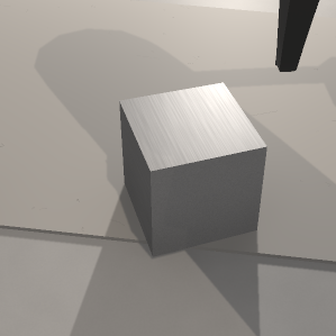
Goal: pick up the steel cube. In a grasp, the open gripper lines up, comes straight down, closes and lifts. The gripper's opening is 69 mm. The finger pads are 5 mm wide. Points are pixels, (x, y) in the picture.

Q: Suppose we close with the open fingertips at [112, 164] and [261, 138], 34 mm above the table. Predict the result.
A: It's held firmly, and lifts cleanly.
